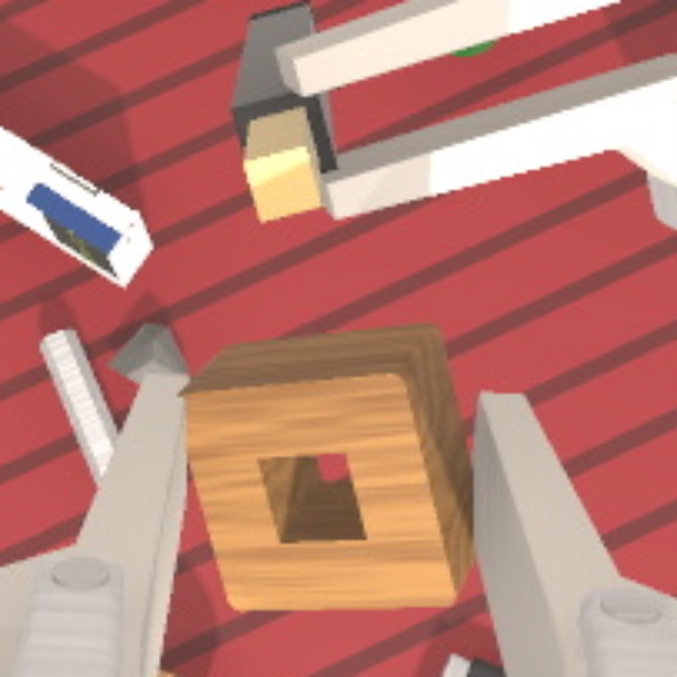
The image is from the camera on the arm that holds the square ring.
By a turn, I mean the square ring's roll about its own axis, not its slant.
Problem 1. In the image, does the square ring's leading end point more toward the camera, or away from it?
Away
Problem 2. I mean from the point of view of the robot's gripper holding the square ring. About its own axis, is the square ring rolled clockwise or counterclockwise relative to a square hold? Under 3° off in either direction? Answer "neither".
Counterclockwise
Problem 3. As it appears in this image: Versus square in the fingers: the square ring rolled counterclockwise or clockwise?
Counterclockwise
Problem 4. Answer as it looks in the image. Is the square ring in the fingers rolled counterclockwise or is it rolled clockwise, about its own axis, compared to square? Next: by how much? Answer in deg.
18° counterclockwise
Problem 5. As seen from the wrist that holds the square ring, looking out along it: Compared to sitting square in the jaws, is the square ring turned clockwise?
No
